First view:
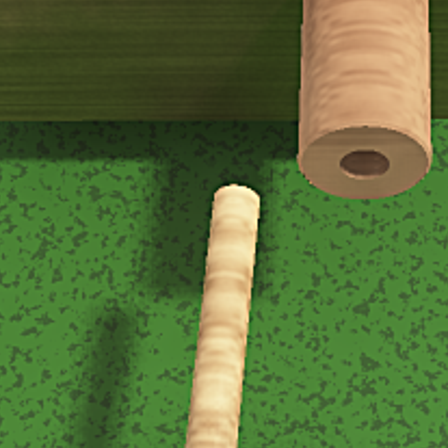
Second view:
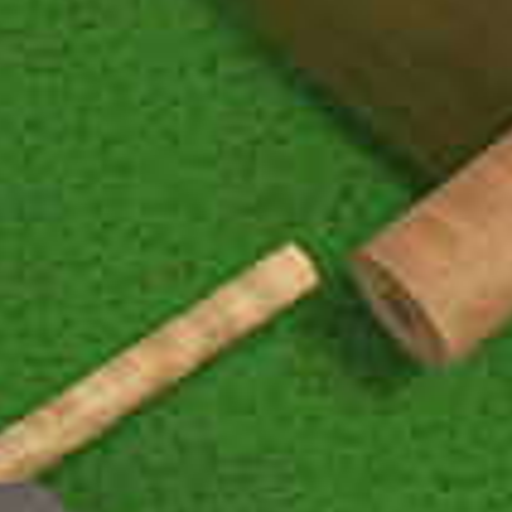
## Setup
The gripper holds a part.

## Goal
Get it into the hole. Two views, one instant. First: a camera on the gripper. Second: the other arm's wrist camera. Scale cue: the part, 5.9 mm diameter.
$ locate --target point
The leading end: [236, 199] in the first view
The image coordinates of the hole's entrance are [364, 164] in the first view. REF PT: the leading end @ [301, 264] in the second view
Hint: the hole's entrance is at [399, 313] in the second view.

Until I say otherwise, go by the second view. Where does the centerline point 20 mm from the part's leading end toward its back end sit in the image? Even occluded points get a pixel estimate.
[162, 358]
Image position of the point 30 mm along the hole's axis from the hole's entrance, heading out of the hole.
[192, 479]
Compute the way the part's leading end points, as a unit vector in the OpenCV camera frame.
[0.73, -0.59, 0.34]
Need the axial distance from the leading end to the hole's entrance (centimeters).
0.19
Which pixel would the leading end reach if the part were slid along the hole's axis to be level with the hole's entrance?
[314, 255]
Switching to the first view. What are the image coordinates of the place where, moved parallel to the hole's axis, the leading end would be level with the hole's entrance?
[237, 187]
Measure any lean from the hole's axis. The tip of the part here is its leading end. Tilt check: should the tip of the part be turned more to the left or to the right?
left
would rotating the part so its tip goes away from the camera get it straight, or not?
no
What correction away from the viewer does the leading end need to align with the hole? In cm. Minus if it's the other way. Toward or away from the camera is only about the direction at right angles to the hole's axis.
-0.60
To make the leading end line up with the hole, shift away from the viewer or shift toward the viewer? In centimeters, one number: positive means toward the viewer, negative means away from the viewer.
0.60
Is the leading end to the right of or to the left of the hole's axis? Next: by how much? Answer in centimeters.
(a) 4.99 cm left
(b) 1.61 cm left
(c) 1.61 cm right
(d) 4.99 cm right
b
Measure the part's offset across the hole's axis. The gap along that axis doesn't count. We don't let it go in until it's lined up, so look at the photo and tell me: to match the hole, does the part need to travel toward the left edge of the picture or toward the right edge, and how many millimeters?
Toward the right edge, 16.1 mm
